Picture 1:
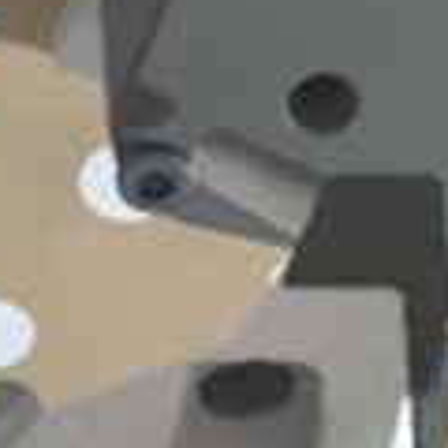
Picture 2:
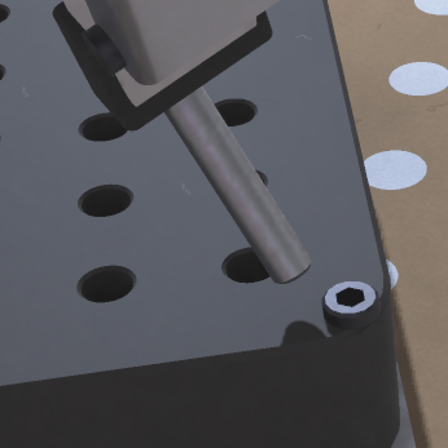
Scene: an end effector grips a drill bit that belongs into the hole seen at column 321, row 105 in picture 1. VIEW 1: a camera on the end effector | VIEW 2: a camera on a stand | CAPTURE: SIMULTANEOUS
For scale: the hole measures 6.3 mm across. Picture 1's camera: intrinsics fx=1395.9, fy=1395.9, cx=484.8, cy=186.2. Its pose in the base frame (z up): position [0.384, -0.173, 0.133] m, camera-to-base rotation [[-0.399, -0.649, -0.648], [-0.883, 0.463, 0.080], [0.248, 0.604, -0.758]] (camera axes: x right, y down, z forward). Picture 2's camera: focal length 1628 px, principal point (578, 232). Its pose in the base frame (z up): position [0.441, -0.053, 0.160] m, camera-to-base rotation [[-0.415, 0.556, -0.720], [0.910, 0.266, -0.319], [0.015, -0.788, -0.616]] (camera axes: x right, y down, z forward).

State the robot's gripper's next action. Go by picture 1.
Swing the drill bit's back end 28.3 degrees left and 11.1 degrees away from the camera, pivoting on its leading end. Move the drill bit 9.9 mm right. Then push it straight in.
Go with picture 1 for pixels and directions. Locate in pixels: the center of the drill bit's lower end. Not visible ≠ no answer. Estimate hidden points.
(215, 156)
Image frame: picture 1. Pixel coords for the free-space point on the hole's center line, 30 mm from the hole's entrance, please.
(386, 336)
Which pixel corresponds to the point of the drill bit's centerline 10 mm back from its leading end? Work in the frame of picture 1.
(280, 190)
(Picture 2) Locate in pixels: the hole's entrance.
(250, 264)
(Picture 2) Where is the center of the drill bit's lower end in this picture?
(294, 273)
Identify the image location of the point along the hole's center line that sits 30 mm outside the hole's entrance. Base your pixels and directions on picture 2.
(221, 60)
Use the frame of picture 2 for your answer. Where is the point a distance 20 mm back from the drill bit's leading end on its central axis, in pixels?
(206, 135)
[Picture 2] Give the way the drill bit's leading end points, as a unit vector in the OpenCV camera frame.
[0.45, 0.81, 0.37]
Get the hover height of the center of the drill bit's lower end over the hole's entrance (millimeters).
4.5 mm
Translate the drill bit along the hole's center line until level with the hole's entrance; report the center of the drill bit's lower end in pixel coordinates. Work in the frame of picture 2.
(298, 302)
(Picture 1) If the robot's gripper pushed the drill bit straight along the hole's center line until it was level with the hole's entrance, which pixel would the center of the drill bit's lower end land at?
(210, 126)
